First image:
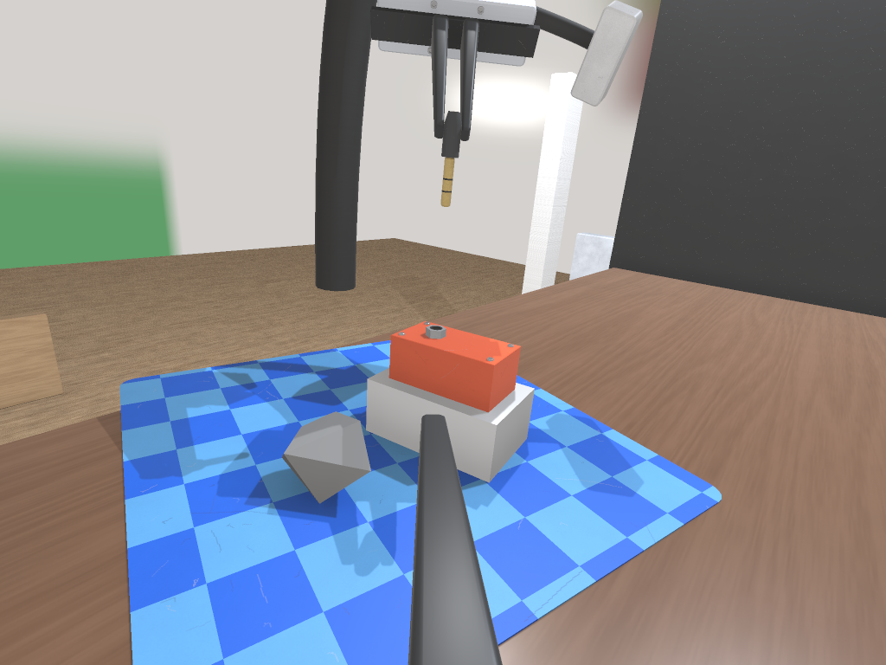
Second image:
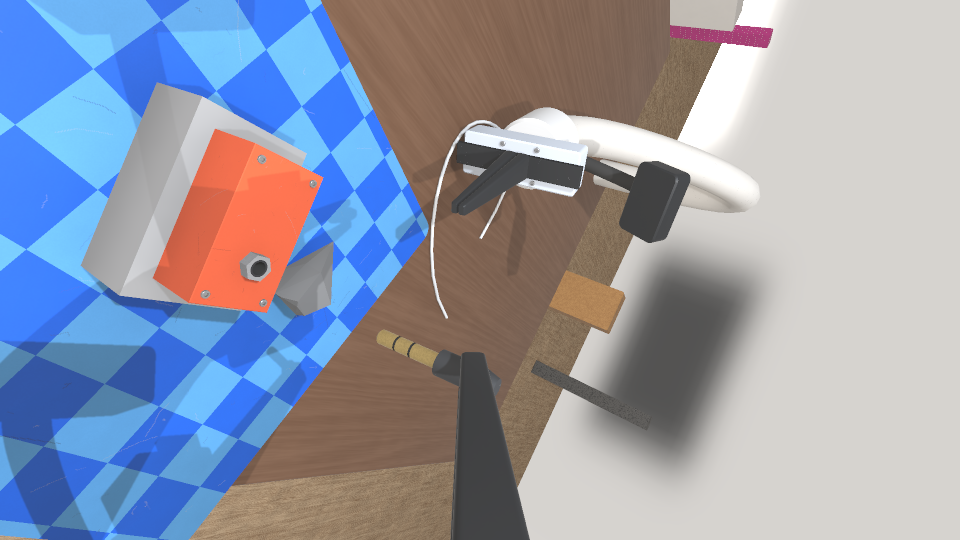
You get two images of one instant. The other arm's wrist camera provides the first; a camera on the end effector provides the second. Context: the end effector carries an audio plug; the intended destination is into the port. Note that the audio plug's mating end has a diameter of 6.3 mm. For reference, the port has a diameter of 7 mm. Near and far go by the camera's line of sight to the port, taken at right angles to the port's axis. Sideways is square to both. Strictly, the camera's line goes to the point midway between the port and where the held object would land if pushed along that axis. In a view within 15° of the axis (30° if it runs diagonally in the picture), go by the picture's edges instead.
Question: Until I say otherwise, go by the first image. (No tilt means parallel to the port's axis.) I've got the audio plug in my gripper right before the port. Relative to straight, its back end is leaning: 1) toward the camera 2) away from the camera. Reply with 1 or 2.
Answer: 1

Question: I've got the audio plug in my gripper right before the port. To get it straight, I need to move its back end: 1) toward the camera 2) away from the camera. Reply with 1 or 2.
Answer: 2
